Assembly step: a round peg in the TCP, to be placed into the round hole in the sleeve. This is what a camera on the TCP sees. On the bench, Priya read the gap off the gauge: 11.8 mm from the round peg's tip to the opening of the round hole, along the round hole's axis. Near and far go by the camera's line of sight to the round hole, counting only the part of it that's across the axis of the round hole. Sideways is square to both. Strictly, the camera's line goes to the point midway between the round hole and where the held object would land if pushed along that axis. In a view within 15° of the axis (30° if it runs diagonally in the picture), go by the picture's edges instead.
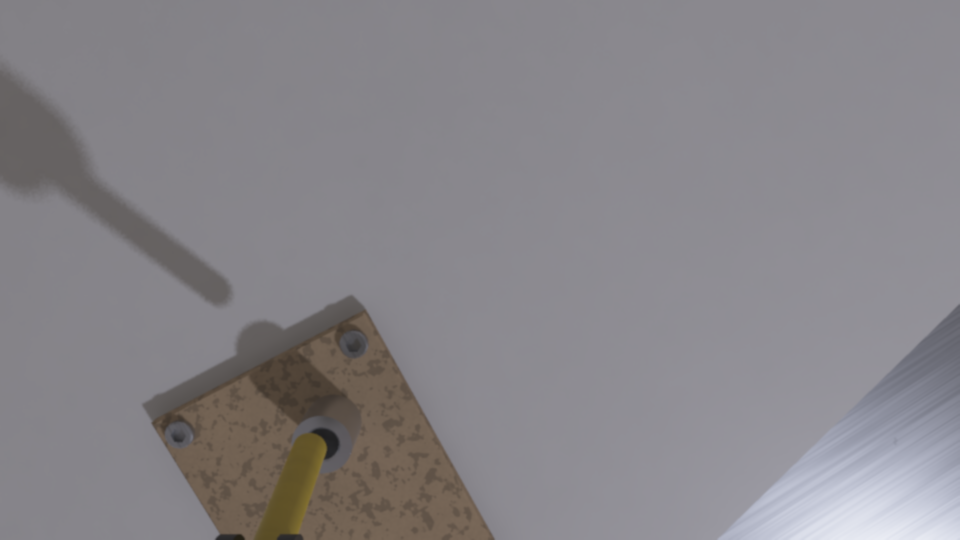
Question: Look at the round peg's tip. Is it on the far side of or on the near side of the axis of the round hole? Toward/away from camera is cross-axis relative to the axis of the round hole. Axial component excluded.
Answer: Near side
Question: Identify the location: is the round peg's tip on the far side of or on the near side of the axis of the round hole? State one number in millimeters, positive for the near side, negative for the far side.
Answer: +3.4
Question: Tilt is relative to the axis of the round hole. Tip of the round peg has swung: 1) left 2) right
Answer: 1
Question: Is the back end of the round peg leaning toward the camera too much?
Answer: No
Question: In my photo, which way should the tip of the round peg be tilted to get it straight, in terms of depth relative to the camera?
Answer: Away from the camera
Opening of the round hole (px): (321, 444)
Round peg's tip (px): (309, 447)
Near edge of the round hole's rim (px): (329, 430)
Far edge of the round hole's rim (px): (314, 458)
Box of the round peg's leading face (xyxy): [293, 433, 326, 462]
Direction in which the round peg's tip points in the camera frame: [0.00, -0.32, 0.95]
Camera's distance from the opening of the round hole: 19.3 cm
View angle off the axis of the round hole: 24°
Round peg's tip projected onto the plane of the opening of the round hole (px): (320, 428)
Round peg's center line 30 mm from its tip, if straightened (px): (274, 511)
